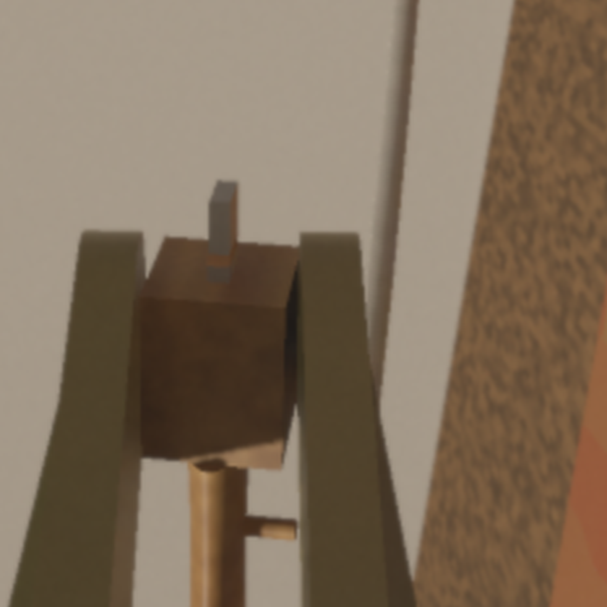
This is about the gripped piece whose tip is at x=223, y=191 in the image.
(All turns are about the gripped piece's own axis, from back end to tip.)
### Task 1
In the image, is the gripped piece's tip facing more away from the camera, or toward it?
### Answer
Toward
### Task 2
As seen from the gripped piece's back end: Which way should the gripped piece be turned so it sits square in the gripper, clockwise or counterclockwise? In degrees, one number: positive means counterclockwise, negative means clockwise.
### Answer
-7
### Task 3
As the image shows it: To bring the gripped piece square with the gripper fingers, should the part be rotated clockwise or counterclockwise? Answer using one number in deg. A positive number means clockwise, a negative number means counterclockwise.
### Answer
-7
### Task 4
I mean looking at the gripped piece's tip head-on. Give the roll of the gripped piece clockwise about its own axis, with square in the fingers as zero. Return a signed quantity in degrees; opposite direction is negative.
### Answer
7
